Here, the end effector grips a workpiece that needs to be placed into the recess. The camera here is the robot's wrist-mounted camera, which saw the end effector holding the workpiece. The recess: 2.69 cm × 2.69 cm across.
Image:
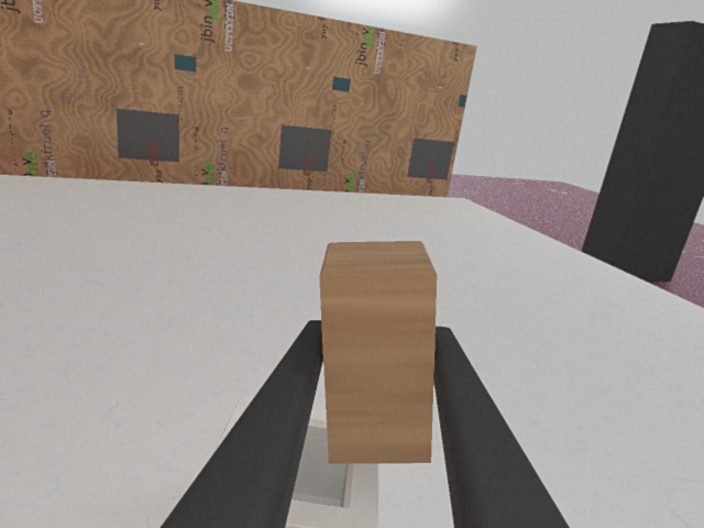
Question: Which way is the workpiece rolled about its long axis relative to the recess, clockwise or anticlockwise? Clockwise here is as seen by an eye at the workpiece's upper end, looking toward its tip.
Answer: anticlockwise
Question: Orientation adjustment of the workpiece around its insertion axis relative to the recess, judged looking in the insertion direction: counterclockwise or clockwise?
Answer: clockwise
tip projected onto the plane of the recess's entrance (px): (372, 464)
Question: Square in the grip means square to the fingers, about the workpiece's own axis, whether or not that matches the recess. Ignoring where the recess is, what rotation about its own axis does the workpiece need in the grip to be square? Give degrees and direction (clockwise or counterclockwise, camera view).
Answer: 3° clockwise
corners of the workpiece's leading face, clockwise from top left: (337, 407), (417, 406), (427, 463), (332, 463)
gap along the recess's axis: 10.4 mm
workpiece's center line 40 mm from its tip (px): (376, 287)
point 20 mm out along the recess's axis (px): (305, 390)
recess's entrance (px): (298, 454)
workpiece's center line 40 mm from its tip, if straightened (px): (403, 291)
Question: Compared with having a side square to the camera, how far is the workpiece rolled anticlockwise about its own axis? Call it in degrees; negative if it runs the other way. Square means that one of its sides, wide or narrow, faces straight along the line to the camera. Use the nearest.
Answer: 1
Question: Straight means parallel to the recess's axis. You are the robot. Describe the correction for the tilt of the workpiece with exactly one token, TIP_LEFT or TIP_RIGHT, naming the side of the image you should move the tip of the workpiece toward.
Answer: TIP_LEFT
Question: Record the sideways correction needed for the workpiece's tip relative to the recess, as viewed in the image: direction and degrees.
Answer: Left, 9°
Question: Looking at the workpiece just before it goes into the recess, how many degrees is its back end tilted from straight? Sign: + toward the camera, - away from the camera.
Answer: -2°
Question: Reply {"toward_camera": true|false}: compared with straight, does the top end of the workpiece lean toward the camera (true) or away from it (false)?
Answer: {"toward_camera": false}
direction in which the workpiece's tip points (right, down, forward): [0.03, 0.95, 0.31]
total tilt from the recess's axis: 9°
